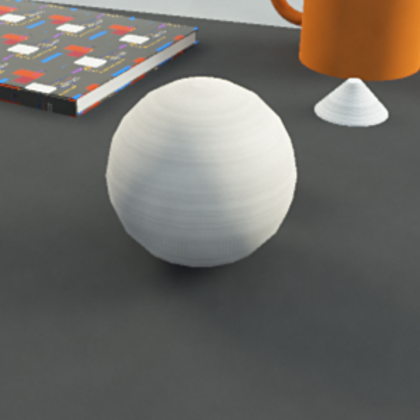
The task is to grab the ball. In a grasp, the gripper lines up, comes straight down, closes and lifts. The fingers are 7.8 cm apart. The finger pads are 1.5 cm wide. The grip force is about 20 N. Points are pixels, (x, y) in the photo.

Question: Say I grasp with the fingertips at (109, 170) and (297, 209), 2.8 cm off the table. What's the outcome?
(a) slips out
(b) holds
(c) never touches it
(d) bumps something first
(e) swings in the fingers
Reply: b
